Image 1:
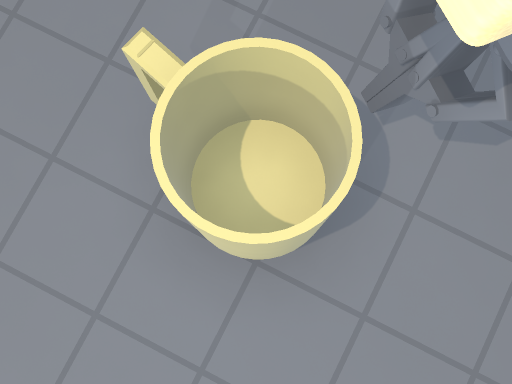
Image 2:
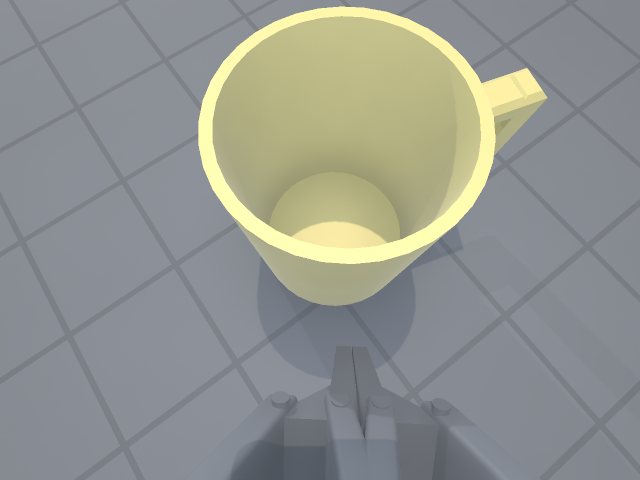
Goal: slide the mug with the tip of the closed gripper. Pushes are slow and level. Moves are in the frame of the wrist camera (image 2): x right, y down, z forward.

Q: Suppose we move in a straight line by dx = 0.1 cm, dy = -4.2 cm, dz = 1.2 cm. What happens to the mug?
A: It slides along with almost no turn.
